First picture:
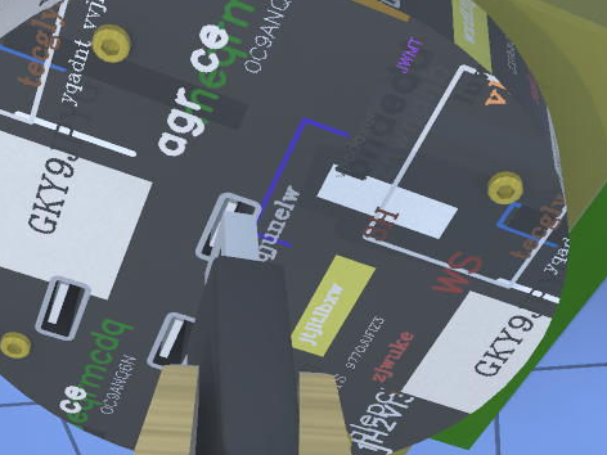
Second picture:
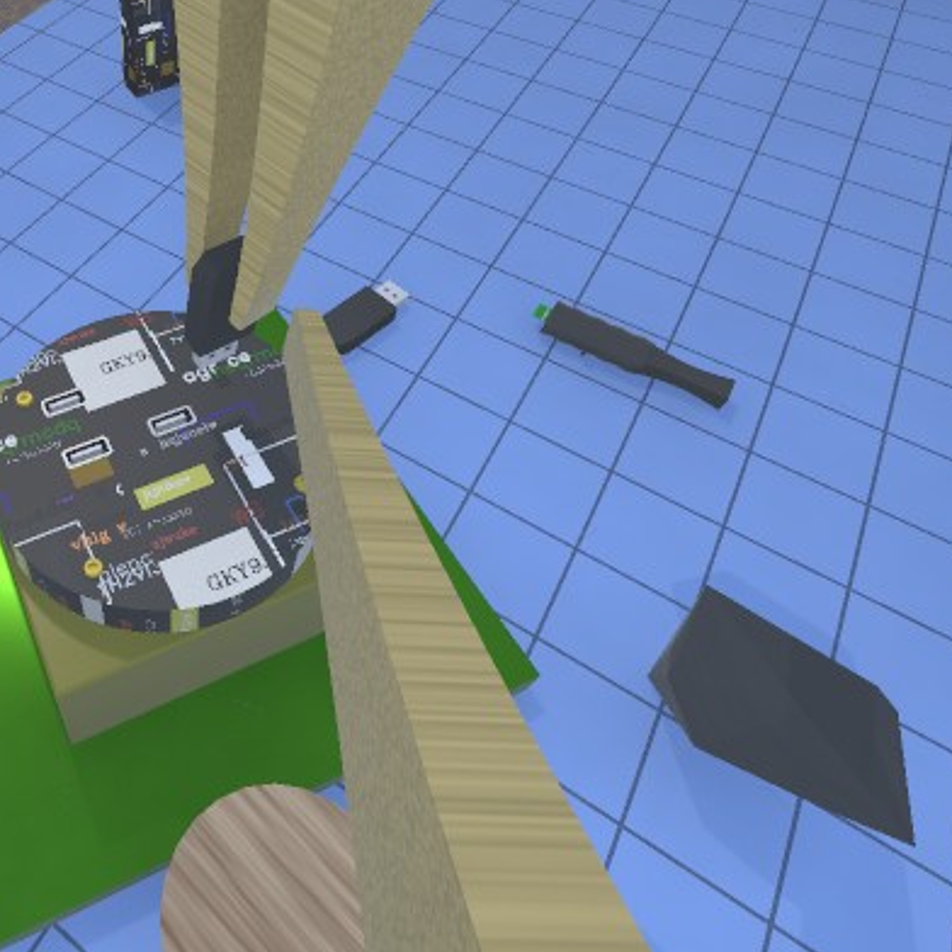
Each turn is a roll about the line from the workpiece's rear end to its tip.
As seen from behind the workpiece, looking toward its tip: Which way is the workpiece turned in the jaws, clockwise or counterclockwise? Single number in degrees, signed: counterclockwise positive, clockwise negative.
-12

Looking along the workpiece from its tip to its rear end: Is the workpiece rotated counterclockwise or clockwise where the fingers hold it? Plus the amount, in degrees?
12 degrees counterclockwise

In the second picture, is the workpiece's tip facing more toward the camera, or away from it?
away

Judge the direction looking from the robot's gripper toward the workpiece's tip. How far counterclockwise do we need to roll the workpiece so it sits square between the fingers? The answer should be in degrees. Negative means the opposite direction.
12
